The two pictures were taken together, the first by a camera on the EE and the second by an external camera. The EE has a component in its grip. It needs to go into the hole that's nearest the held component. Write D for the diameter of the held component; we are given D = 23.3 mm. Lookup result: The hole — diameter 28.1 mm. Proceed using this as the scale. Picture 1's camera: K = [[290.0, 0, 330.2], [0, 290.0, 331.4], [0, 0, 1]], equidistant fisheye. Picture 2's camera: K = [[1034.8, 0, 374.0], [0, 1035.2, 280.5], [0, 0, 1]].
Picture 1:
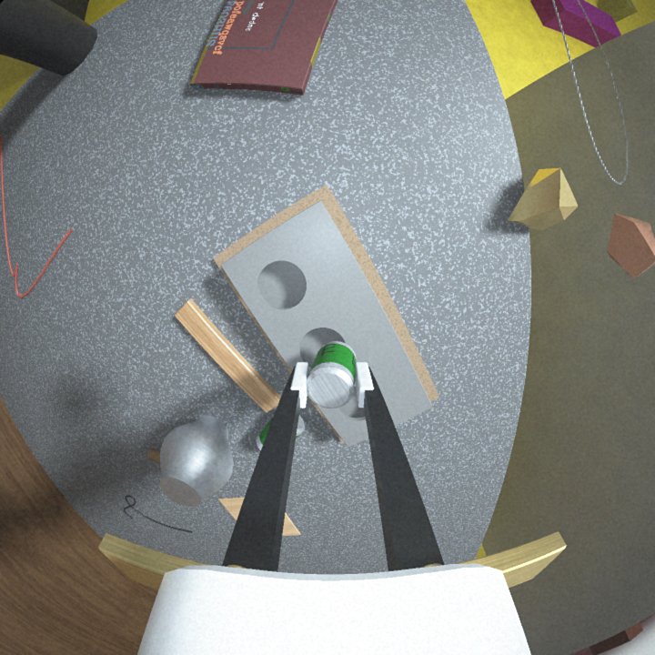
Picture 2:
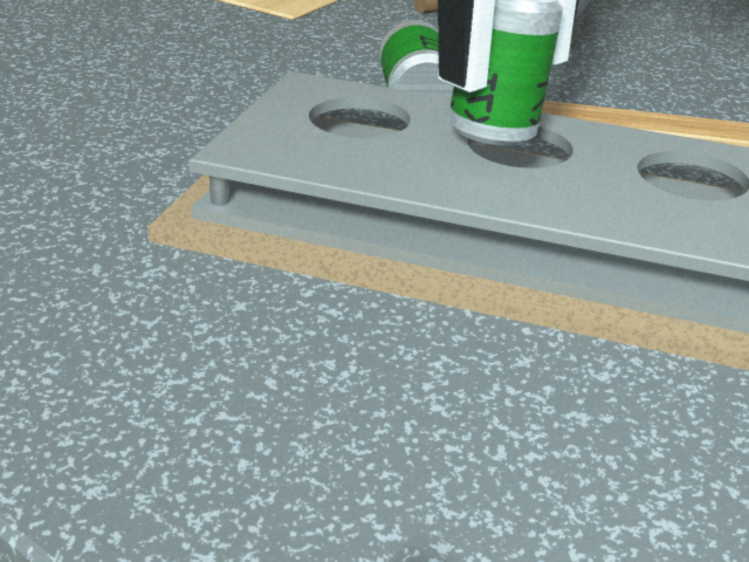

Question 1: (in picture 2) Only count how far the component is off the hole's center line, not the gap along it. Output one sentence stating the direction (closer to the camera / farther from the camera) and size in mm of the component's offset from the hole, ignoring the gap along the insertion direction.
The component is 4.0 mm closer to the camera.
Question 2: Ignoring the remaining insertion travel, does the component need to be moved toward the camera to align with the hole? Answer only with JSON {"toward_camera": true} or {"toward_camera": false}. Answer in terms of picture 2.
{"toward_camera": false}
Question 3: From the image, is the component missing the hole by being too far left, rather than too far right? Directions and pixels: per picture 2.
Yes
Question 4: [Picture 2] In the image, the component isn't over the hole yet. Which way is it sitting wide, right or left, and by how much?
Left, 7.8 mm
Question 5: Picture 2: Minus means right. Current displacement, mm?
7.8 mm
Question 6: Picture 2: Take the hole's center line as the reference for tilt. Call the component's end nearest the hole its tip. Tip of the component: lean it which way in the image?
Right
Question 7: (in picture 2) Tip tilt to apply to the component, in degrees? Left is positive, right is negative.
-4°
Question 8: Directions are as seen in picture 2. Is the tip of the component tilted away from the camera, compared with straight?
No
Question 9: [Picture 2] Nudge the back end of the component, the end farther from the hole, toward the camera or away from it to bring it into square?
Toward the camera
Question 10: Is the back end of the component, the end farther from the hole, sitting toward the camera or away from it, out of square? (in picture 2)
Away from it
